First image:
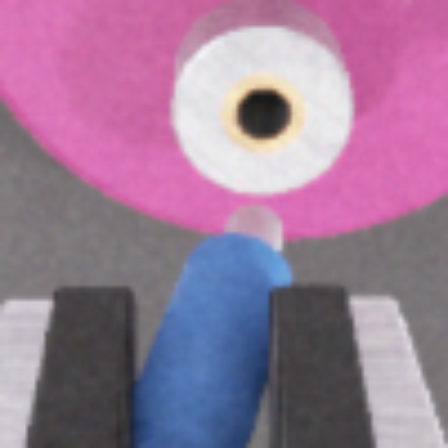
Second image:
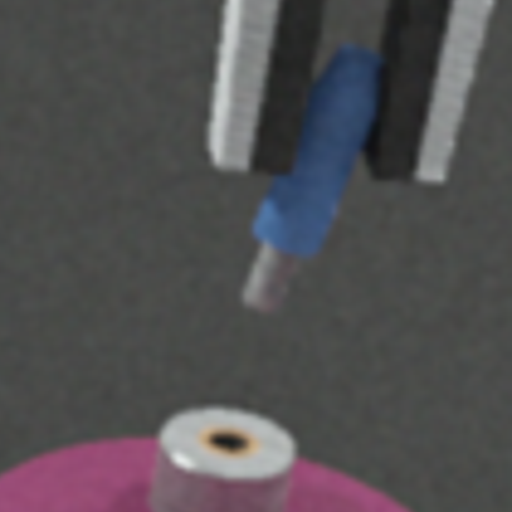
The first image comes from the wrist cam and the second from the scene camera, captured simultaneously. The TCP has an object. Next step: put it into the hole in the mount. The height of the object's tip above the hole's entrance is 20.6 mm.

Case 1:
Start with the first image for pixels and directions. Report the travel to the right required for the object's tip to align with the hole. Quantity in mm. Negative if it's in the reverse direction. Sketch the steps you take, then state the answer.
Tip at (256, 227), hole at (263, 114)
Gap along the axis ≈ 20.6 mm
Pushed straight in, it lands at (249, 142)
Its miss has a component of 15.9 px to the left
Scale that way ≈ 9.27 px/mm
Offset = 15.9 / 9.27 = 1.7 mm
Answer: +1.7

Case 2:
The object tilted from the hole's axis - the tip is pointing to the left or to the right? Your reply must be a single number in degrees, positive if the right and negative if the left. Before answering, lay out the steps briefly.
Tip at (256, 227)
30 mm back along its center line: (198, 397)
If it were straight, that would be at (268, 400)
The difference has a component of 69.8 px to the left
At about 13.02 px/mm, that's 69.8 / 13.02 = 5.4 mm
Its rear end leans asin(5.4 / 30) = 10° that way, so its tip points to the right
Answer: +10

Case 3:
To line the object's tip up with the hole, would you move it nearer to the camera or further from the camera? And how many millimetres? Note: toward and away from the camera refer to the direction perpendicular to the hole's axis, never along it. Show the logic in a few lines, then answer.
The first image: tip at (256, 227), hole at (263, 114)
The second image: tip at (259, 305), hole at (228, 441)
Let g be the gap along the axis, d the offset away from the first image's camera, and s the offset to the right in the first image
s ≈ -1.7 mm
In the first image it looks 10.7 mm out along the axis: 0.38 g + 0.93 d + 0.01 s = 10.7
In the second image it looks 19.8 mm out along the axis: 0.88 g + 0.45 d - 0.14 s = 19.8
Solving: g = 20.7 mm, d = 3.1 mm
Answer: Nearer, 3.1 mm

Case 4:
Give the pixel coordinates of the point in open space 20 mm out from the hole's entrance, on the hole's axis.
(271, 192)

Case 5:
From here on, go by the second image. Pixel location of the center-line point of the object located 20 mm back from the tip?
(309, 181)

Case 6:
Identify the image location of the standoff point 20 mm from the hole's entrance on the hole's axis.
(252, 319)

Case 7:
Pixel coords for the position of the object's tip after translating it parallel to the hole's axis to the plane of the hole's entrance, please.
(235, 431)

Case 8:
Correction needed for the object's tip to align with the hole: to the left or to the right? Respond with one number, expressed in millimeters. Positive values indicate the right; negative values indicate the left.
-0.7
